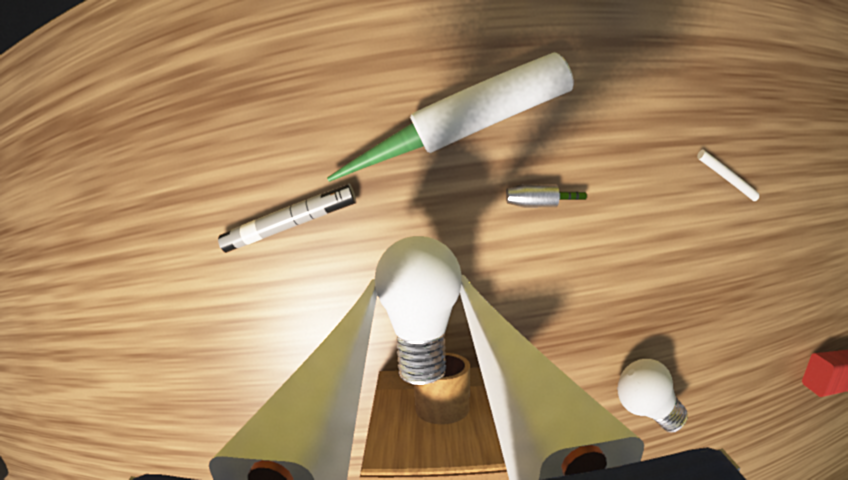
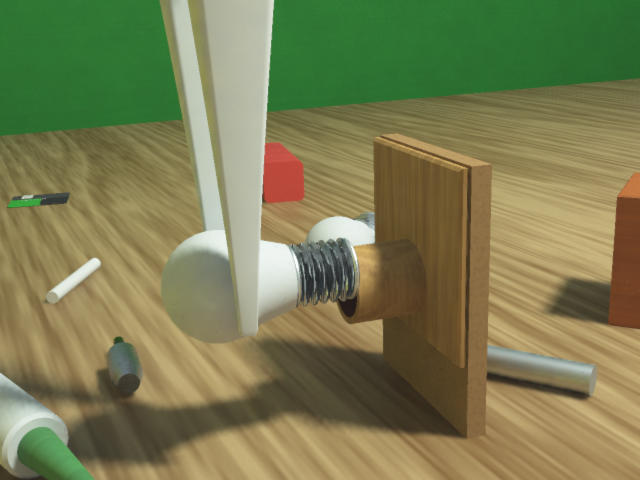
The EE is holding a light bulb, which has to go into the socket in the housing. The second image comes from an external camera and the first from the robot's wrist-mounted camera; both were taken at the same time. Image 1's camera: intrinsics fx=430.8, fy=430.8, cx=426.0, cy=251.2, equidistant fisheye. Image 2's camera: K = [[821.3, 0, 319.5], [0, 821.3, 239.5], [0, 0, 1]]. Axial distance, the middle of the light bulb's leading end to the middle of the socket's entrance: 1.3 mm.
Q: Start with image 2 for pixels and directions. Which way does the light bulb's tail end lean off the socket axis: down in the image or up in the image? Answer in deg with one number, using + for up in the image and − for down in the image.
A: 0.0
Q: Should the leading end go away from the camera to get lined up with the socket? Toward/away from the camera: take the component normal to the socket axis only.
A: Yes
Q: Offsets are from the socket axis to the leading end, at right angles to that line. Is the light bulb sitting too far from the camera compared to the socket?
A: No
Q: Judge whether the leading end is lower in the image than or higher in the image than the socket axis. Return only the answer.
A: Higher
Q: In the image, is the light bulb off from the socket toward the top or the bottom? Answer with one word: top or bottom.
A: top
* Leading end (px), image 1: (422, 373)
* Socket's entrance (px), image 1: (441, 365)
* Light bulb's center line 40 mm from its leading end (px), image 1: (417, 265)
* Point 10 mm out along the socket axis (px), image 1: (440, 341)
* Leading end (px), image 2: (349, 268)
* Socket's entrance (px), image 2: (345, 285)
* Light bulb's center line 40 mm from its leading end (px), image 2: (199, 289)
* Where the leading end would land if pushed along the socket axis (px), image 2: (353, 267)
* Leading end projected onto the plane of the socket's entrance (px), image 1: (422, 376)
